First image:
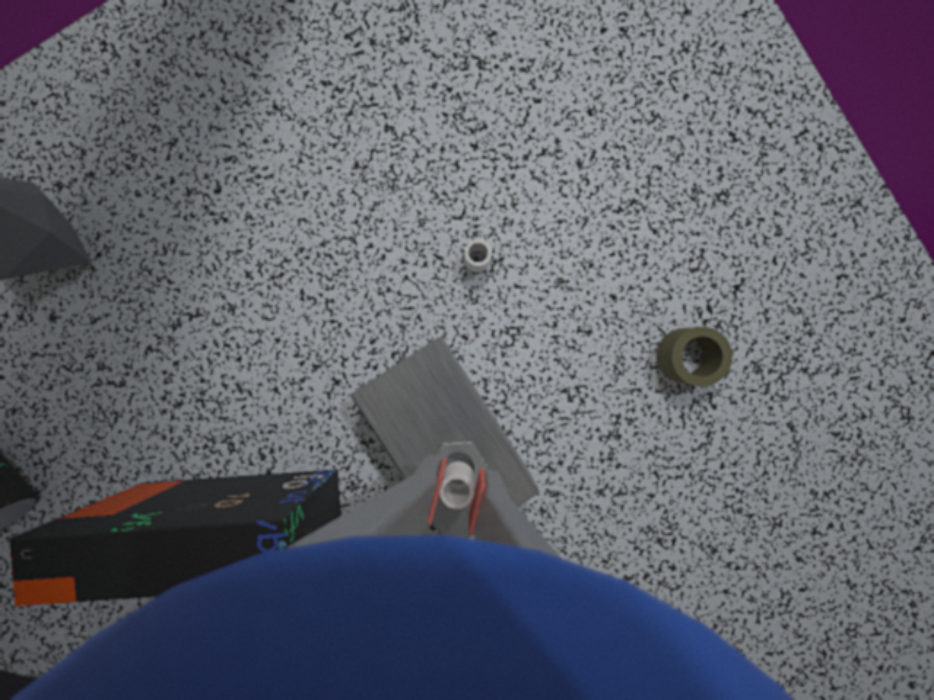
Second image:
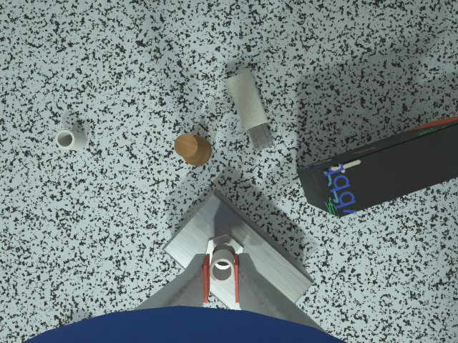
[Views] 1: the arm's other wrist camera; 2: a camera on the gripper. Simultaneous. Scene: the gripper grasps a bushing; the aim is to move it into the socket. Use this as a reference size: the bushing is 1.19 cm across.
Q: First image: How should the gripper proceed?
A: It's lined up and straight, so guide it straight in.
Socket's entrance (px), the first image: (458, 467)
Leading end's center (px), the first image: (458, 477)
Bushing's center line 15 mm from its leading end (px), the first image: (456, 491)
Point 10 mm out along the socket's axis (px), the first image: (457, 475)
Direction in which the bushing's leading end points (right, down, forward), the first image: [0.01, -0.01, 1.00]
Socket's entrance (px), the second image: (223, 254)
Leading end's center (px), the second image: (222, 260)
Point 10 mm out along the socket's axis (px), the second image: (223, 259)
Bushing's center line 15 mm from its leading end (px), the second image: (222, 270)
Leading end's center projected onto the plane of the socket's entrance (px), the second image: (223, 254)
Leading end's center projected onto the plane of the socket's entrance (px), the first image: (458, 468)
